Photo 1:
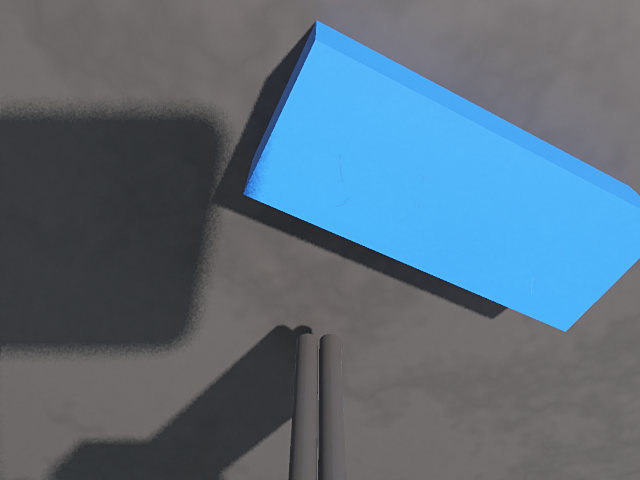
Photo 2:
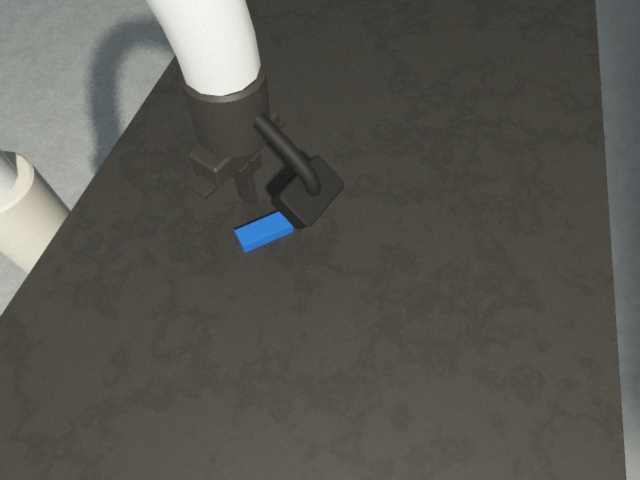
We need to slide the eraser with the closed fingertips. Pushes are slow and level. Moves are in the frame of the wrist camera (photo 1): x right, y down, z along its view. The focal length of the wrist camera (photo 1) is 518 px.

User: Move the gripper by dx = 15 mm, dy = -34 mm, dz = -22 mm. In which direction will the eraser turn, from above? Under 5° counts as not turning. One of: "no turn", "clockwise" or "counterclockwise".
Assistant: clockwise
